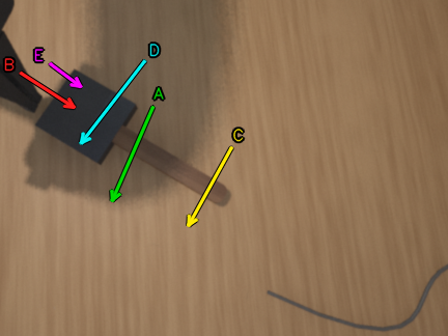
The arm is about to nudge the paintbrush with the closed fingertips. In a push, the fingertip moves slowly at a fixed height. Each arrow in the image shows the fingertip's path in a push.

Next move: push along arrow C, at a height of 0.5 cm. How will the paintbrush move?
It slides, and turns clockwise by about 25° (seen from above).
